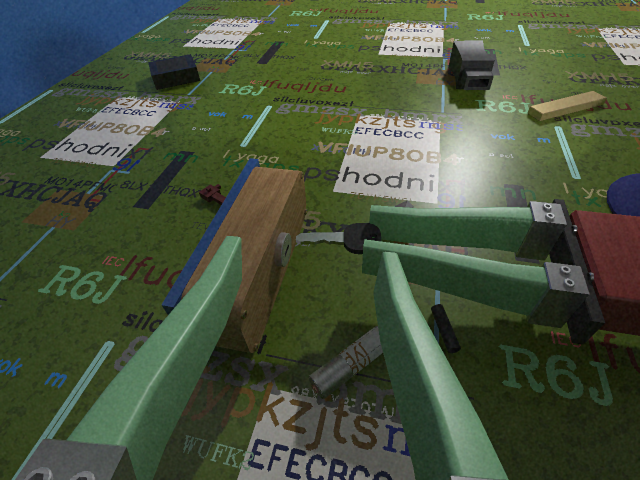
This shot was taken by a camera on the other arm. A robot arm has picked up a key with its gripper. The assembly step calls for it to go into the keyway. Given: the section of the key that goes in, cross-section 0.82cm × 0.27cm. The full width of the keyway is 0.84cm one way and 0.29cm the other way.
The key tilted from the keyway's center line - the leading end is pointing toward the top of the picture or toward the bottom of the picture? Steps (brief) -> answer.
Leading end at (296, 239)
50 mm back along its center line: (378, 237)
If it were straight, that would be at (377, 250)
The difference has a component of 12.7 px toward the top of the picture
At about 1.68 px/mm, that's 12.7 / 1.68 = 7.6 mm
Its rear end leans asin(7.6 / 50) = 9° that way, so its leading end points toward the bottom of the picture
Answer: down

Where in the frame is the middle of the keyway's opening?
(286, 250)

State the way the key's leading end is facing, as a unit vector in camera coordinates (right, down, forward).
[-1.00, 0.02, 0.08]

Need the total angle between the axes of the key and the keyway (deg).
10°
